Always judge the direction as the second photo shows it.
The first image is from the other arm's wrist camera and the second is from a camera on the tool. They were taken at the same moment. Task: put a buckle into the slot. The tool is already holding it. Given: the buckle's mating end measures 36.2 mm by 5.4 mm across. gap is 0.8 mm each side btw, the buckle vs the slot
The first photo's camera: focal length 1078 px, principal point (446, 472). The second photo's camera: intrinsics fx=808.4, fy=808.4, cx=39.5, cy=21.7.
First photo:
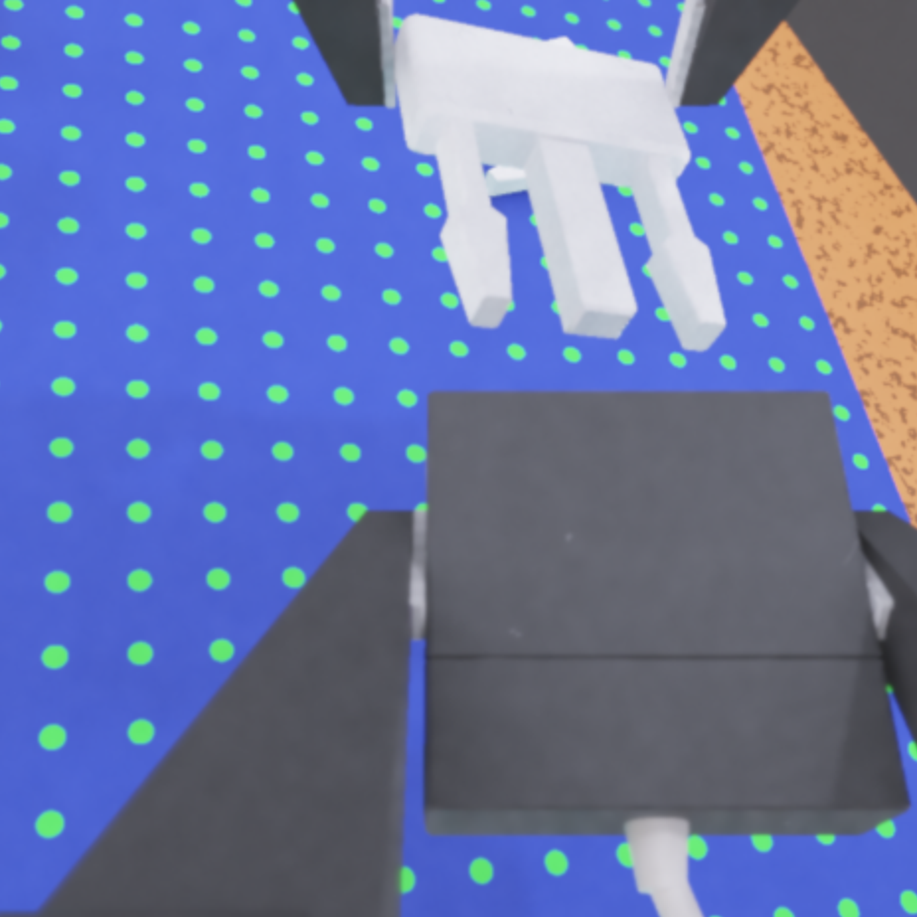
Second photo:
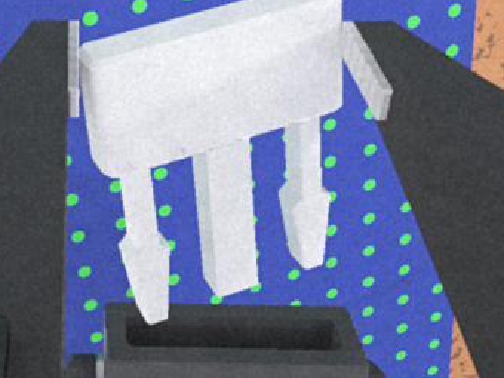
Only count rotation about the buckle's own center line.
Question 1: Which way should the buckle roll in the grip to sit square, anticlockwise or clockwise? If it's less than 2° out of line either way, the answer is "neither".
Clockwise
